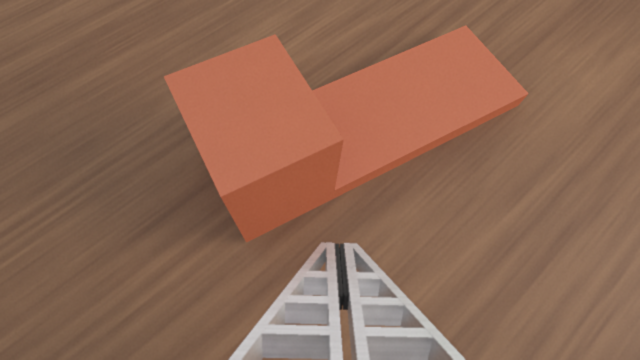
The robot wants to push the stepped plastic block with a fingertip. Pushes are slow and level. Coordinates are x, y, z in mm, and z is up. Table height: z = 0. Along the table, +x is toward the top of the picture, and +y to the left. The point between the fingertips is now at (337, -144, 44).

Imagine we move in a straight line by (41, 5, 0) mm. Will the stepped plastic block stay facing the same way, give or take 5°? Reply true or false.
true
